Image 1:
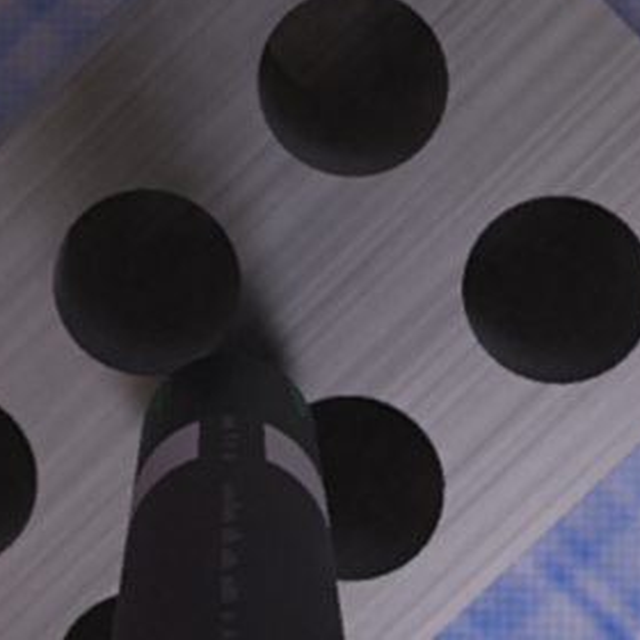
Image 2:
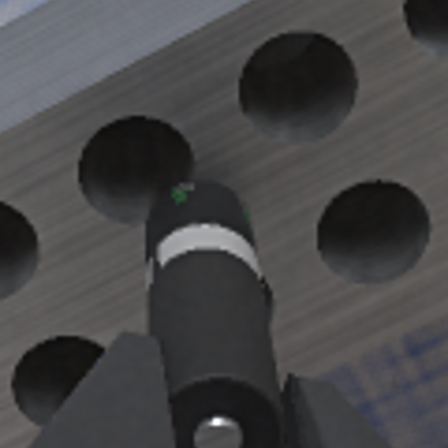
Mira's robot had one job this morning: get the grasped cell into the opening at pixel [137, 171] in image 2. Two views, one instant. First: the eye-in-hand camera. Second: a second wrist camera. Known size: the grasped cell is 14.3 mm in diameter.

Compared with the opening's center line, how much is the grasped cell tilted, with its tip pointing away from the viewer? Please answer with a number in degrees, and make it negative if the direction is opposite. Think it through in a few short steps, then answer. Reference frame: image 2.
If it were straight, the grasped cell would be seen about 25° from end-on
It's seen about 26° from end-on
Its back end leans 26 - 25 = 1° away from the viewer, so its tip points toward the viewer
Answer: -1
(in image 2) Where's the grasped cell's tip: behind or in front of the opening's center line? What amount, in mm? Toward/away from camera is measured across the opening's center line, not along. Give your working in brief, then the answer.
Image 2: tip at (198, 227), opening at (137, 171)
Image 1: tip at (228, 439), opening at (349, 488)
Let g be the gap along the axis, d the offset away from image 2's camera, and s the offset to the right in image 2
s ≈ 6.7 mm
In image 2 it looks 8.7 mm out along the axis: 0.38 g + 0.92 d - 0.04 s = 8.7
In image 1 it looks -4.2 mm out along the axis: 0.43 g - 0.84 d + 0.35 s = -4.2
Solving: g = 2.1 mm, d = 8.9 mm
Answer: 8.9 mm behind
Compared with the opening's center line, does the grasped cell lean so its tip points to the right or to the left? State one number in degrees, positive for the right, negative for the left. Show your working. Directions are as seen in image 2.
Tip at (198, 227)
50 mm back along its center line: (218, 435)
If it were straight, that would be at (242, 425)
The difference has a component of 25.7 px to the left
At about 9.58 px/mm, that's 25.7 / 9.58 = 2.7 mm
Its back end leans asin(2.7 / 50) = 3° that way, so its tip points to the right
Answer: 3
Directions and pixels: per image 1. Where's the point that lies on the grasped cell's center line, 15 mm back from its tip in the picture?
(228, 521)
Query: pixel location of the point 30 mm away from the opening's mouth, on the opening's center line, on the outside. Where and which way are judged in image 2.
(151, 270)
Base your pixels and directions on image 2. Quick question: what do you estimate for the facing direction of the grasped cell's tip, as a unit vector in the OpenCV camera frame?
[0.00, -0.42, 0.91]
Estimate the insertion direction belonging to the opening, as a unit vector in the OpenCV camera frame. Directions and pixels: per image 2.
[-0.05, -0.39, 0.92]
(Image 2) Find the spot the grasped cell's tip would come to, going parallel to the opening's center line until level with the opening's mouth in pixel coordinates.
(197, 221)
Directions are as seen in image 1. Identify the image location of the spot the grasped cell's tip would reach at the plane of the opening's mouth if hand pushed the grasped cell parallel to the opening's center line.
(229, 428)
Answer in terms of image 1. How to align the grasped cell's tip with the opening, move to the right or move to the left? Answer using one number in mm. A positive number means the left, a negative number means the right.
-10.0
